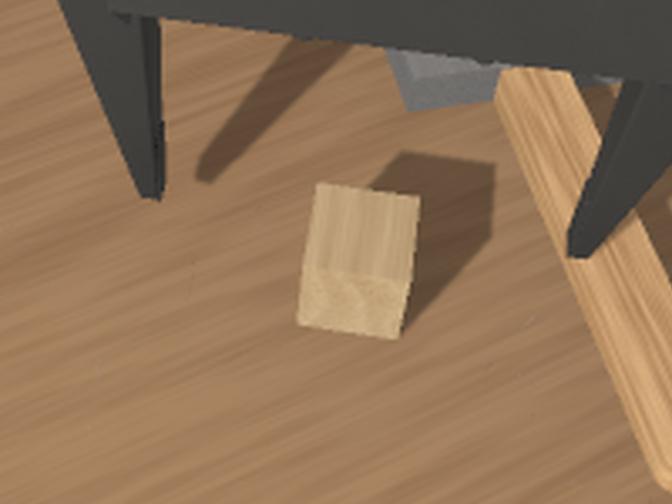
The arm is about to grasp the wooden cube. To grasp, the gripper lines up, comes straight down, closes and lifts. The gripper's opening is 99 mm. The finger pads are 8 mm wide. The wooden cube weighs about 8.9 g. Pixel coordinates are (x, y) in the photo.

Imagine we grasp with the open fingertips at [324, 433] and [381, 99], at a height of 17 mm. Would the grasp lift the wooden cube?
Yes
